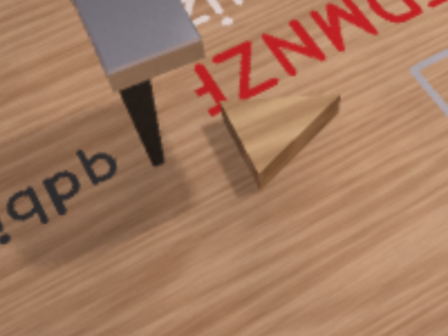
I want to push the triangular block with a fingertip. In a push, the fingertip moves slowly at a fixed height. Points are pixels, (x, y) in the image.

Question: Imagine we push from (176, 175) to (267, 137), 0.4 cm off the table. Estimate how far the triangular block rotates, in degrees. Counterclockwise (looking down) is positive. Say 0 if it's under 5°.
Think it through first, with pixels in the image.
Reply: In the image, it goes mostly right.
The center of mass is at (273, 131).
The push's line passes through the center of mass.
Pushing right, through the center of mass, slides it with almost no turn.
Answer: 0
